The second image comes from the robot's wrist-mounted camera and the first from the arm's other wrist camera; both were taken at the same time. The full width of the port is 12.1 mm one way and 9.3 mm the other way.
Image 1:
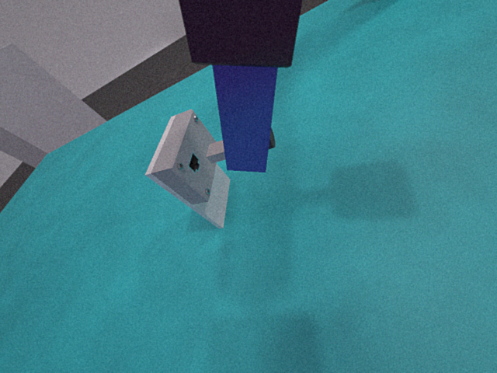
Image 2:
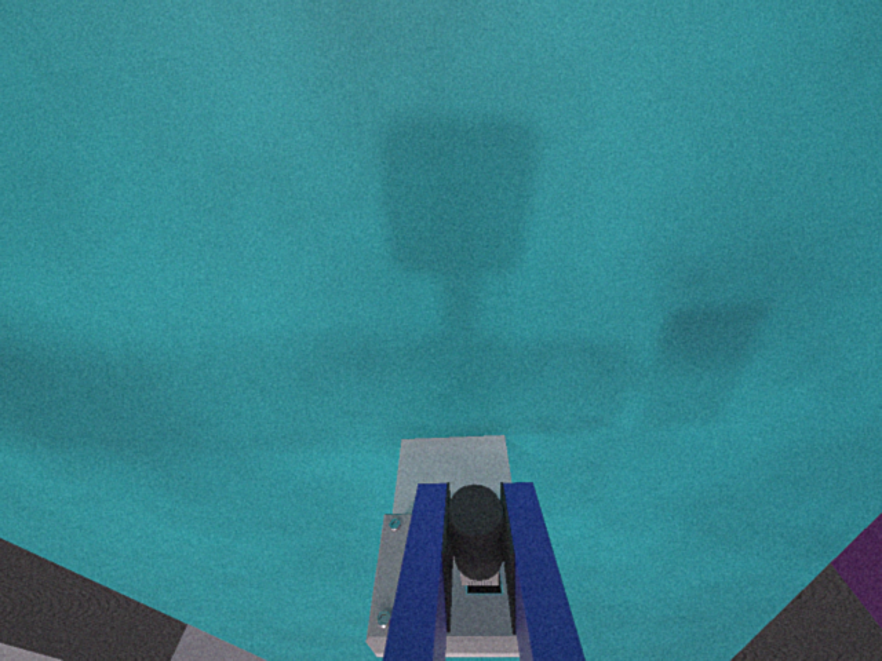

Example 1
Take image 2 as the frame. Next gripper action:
Move the gripped plug 0.1 cm right and 0.3 cm to the far side. Then guide it straight in.
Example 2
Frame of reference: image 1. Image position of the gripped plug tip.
(210, 153)
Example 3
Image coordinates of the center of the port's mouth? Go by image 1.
(193, 162)
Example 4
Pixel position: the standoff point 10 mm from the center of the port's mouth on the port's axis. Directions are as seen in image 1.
(205, 159)
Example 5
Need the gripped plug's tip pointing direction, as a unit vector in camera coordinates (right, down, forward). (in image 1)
[-0.91, 0.18, 0.36]
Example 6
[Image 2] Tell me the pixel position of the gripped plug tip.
(479, 573)
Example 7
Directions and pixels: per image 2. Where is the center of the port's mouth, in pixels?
(483, 581)
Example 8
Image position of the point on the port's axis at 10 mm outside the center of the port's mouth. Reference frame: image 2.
(483, 570)
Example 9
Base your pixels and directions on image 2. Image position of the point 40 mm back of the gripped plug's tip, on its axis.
(475, 514)
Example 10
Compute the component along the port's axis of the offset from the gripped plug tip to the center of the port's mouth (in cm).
1.5 cm
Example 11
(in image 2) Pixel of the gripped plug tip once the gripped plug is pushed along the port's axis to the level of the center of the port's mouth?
(480, 590)
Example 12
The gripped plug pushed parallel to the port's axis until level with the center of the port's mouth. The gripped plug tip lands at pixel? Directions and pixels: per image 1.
(192, 158)
